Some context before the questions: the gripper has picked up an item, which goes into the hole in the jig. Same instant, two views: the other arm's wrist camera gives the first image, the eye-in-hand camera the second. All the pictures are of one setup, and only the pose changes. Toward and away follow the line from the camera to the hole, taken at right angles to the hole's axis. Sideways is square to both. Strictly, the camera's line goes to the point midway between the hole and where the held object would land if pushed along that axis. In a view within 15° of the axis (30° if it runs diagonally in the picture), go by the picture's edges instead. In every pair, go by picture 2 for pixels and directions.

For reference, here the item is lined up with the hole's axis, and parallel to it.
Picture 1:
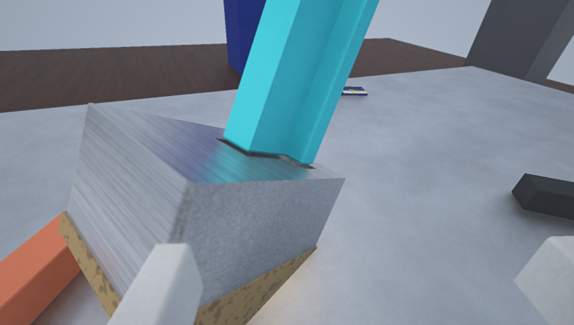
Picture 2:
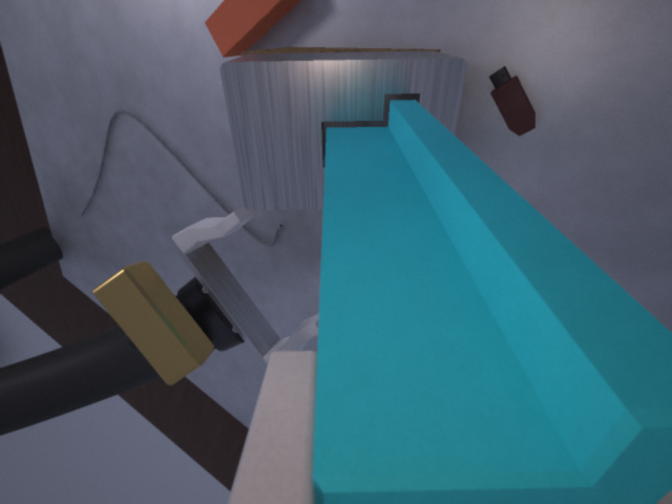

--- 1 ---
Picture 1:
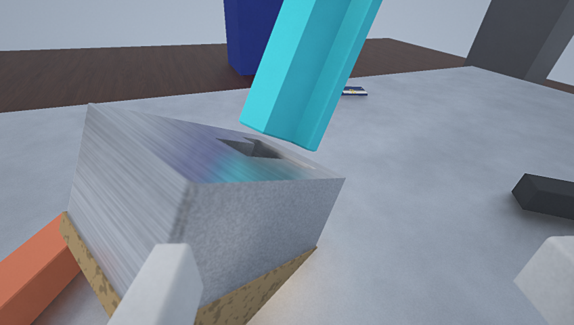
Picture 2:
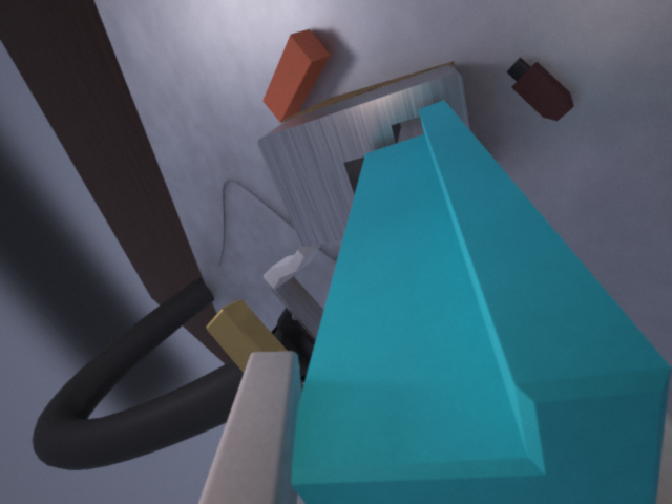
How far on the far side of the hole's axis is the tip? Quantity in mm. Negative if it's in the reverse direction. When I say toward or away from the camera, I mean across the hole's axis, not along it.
-11
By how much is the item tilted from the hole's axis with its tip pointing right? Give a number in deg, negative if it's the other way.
-3
